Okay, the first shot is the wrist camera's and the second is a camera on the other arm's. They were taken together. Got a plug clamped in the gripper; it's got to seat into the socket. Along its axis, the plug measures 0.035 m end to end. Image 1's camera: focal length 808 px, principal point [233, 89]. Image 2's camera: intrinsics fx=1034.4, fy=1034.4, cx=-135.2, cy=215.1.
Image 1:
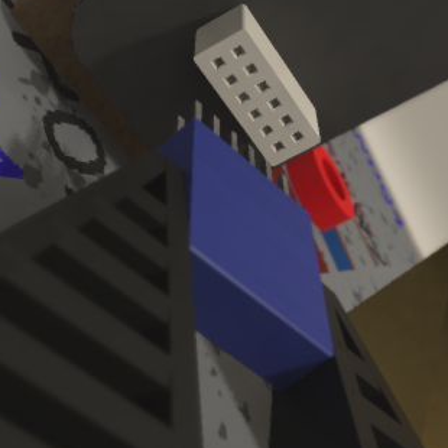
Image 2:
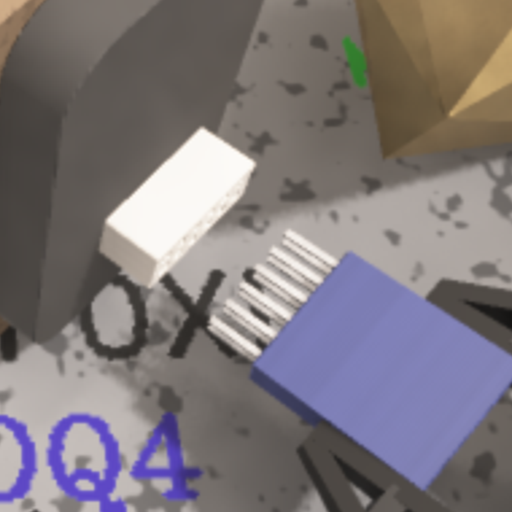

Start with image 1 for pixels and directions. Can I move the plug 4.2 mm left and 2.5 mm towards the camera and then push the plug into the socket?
Not yet. That move goes the wrong way. Roll the plug 13° clockwise, as seen from its tail end. Shift the plug 4.2 mm right and 2.5 mm towards the camera. Then push it straight in.
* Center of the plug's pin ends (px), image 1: [231, 149]
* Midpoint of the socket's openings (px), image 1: [258, 101]
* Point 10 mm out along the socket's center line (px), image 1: [260, 136]
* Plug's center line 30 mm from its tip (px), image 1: [236, 294]
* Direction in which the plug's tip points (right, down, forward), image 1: [-0.02, -0.47, 0.88]
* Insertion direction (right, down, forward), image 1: [0.00, -0.48, 0.87]
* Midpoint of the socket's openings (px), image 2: [202, 226]
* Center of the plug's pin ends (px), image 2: [247, 279]
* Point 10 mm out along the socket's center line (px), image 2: [259, 266]
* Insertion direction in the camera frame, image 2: [-0.69, -0.58, 0.43]
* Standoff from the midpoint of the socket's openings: 9.4 mm
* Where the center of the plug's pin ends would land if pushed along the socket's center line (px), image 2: [195, 242]
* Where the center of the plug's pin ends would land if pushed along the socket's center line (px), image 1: [231, 115]
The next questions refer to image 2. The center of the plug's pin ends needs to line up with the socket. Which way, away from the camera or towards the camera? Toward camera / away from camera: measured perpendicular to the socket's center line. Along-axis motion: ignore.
Towards
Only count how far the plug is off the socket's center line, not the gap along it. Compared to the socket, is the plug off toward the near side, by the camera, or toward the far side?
Toward the far side, 4.2 mm.
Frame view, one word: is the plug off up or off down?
down
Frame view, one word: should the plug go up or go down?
up
